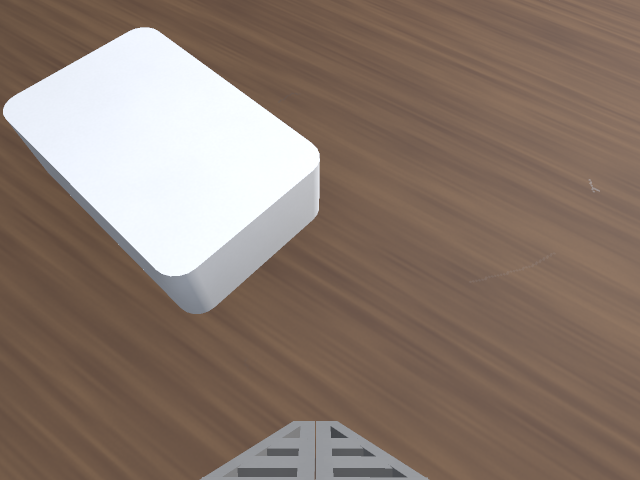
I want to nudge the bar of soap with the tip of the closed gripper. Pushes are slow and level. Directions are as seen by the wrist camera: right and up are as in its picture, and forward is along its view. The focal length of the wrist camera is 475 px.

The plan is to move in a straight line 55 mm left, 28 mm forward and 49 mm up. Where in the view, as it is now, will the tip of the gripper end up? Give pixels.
(117, 221)

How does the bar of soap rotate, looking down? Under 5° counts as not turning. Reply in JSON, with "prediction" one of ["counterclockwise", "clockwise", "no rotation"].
{"prediction": "clockwise"}

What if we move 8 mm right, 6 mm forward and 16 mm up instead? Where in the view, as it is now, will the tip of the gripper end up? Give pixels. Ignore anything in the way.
(351, 362)

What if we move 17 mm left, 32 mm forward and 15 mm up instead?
(255, 341)

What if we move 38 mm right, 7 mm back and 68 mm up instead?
(499, 124)

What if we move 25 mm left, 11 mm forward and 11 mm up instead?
(211, 374)

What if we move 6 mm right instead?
(342, 441)
